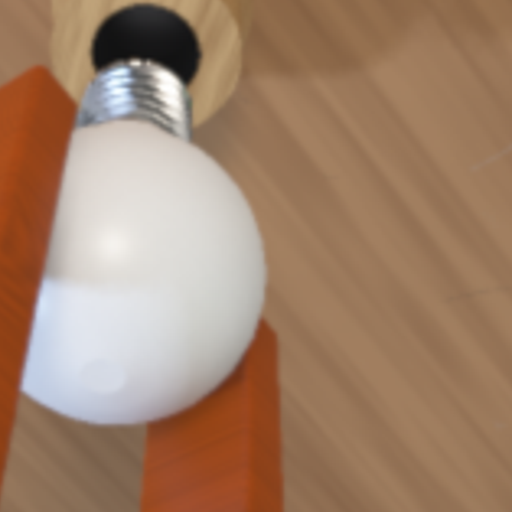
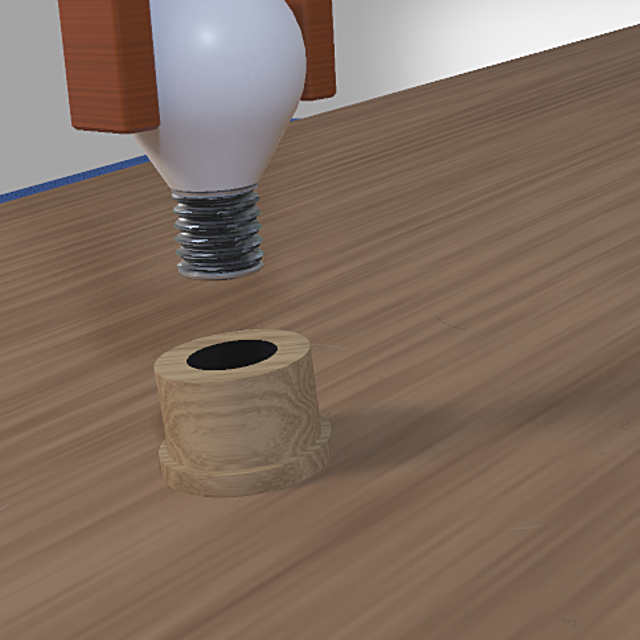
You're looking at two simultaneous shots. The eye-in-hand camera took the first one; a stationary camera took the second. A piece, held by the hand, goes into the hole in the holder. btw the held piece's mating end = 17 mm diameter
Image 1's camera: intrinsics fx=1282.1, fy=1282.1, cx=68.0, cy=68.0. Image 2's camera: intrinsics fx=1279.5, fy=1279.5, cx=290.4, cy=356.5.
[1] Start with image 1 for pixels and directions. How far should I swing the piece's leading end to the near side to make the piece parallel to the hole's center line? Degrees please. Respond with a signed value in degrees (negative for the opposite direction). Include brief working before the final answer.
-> Leading end at (137, 106)
50 mm back along its center line: (108, 334)
If it were straight, that would be at (109, 309)
The difference has a component of 24.9 px to the far side
At about 6.86 px/mm, that's 24.9 / 6.86 = 3.6 mm
Its rear end leans asin(3.6 / 50) = 4° that way, so its leading end points to the near side
Answer: -4
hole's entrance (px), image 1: (145, 54)
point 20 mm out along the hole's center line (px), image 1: (137, 112)
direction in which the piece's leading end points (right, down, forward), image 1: [0.11, -0.51, 0.85]
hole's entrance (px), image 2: (232, 354)
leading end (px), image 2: (221, 270)
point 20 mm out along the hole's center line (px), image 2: (216, 256)
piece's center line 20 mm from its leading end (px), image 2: (213, 166)
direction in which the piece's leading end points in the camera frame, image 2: [0.06, 0.95, 0.31]
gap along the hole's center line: 17.1 mm
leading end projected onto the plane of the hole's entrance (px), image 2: (234, 354)
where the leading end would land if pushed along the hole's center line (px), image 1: (143, 56)

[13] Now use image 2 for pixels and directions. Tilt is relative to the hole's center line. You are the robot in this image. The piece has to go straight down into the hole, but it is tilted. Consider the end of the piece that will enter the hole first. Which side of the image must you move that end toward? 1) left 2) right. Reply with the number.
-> 2

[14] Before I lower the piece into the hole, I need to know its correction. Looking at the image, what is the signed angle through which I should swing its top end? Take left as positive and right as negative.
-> 4°
